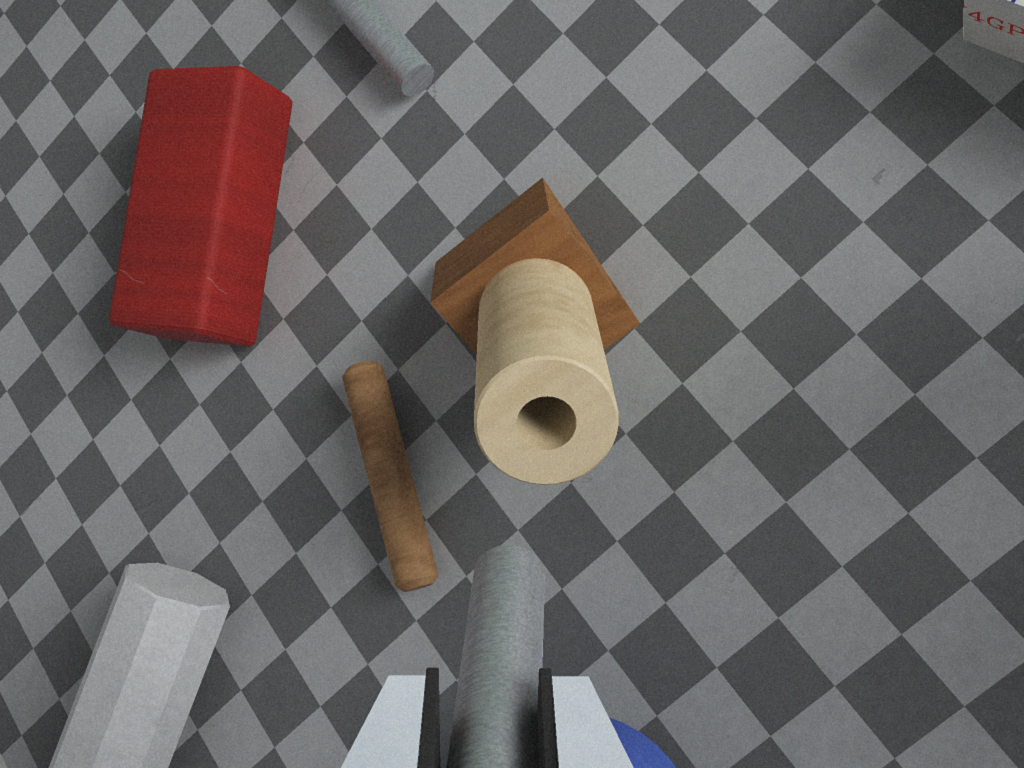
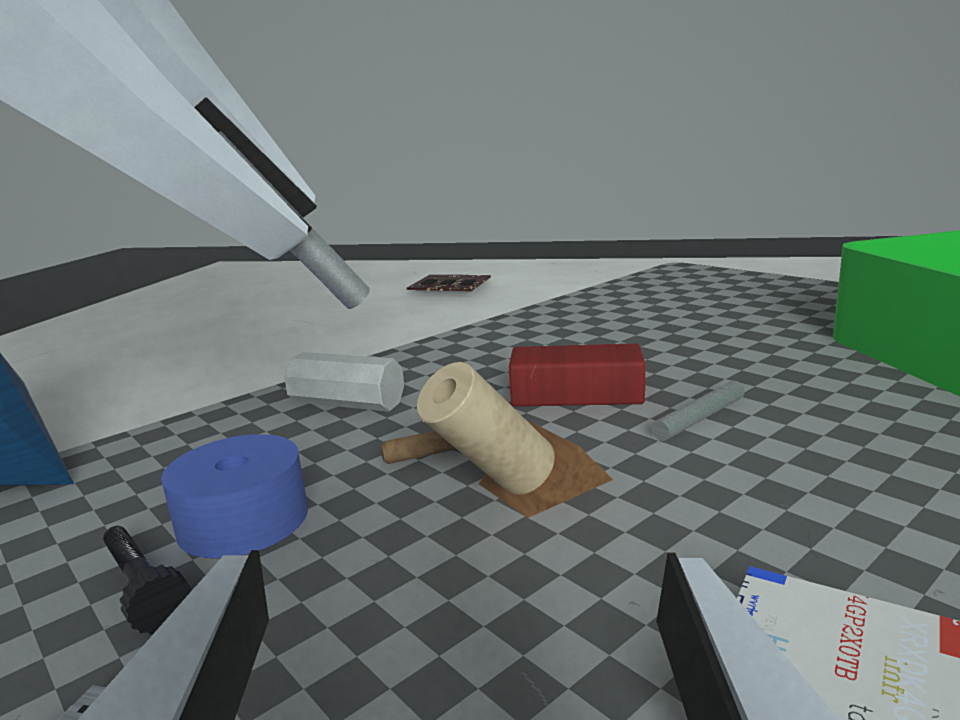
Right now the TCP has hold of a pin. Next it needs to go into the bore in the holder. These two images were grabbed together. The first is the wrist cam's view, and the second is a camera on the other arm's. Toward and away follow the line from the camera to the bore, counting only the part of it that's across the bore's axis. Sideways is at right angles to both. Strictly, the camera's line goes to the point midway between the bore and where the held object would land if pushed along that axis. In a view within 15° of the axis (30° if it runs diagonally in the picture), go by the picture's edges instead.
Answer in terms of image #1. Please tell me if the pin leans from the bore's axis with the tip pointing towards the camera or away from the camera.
Away

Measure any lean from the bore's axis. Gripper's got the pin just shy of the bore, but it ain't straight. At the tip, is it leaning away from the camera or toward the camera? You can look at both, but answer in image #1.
Away

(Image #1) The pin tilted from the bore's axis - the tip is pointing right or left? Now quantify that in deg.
Right, 3°

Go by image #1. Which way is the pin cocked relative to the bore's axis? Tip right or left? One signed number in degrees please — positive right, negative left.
3
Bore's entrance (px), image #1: (546, 423)
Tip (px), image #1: (509, 575)
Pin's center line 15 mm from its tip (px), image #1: (501, 671)
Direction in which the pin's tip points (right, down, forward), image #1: [0.04, -0.40, 0.92]
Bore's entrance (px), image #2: (444, 390)
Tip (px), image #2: (358, 297)
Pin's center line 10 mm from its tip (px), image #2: (330, 268)
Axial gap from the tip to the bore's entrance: 34.2 mm
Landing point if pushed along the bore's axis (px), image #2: (443, 376)
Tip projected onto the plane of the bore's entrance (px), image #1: (506, 423)

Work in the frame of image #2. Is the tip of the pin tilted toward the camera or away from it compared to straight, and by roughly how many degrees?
Toward the camera, 2°

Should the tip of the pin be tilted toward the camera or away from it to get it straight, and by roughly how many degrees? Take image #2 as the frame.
Away from the camera, 2°

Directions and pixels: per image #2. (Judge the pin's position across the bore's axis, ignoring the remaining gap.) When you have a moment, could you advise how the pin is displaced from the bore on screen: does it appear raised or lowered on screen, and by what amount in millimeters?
Raised, 2.7 mm

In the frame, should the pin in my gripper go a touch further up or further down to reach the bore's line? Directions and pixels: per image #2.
down
